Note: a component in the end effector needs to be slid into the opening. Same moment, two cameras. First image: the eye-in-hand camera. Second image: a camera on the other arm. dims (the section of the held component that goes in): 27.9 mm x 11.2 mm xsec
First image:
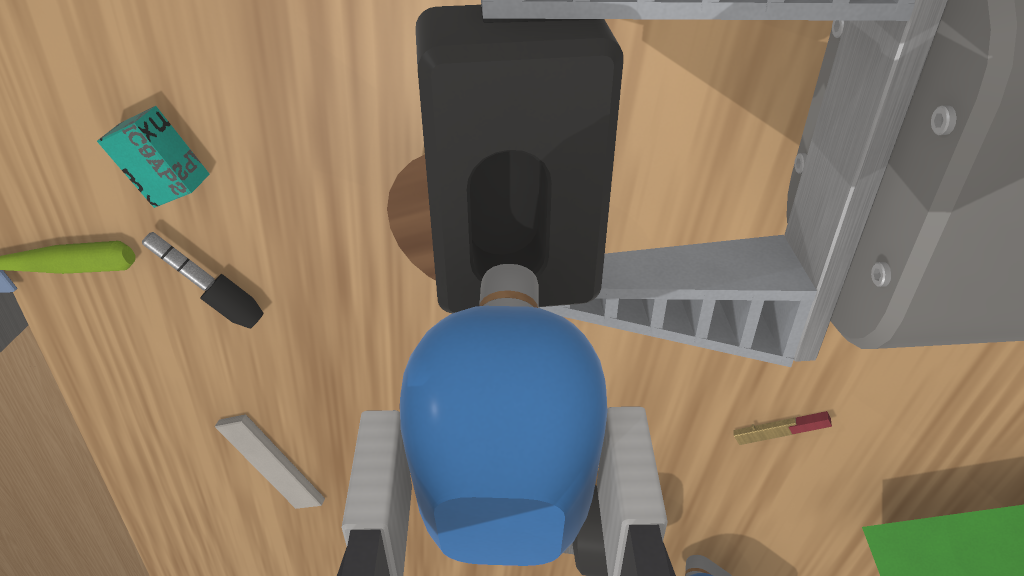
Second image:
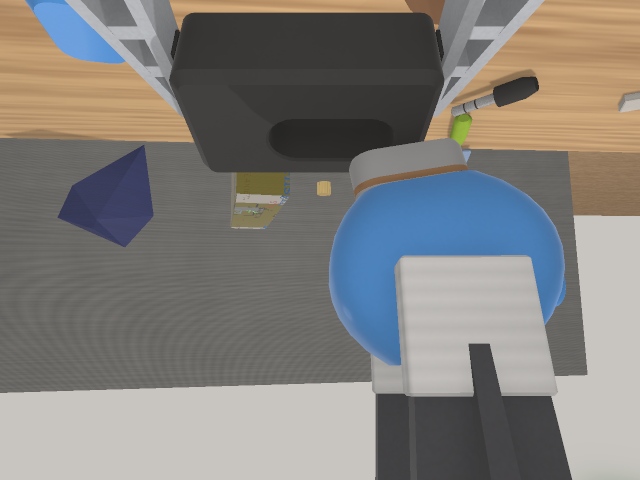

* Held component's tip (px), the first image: [510, 306]
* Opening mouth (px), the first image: [509, 224]
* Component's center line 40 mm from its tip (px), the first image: [501, 492]
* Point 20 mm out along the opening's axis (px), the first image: [522, 291]
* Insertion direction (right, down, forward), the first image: [-0.12, -0.64, 0.76]
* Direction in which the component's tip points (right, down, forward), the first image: [0.03, -0.77, 0.64]
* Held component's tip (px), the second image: [403, 155]
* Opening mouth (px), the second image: [331, 141]
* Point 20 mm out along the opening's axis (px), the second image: [332, 211]
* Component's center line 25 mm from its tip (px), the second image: [430, 252]
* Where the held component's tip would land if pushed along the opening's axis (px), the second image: [402, 142]
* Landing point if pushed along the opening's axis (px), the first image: [508, 294]
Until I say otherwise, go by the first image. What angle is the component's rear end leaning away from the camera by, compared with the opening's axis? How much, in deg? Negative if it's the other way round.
9.1
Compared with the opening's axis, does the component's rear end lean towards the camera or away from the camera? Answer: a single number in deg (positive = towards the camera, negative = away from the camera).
-9.1
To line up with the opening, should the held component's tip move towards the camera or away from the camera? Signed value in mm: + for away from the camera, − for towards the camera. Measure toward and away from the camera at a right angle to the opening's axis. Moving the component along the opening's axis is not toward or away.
-17.4
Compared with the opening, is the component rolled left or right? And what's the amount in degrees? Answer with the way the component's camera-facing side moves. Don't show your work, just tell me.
Left, 0.5 degrees
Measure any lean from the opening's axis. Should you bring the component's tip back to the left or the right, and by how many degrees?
The left, 10.0°
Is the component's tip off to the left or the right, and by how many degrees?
The right, 10.0°
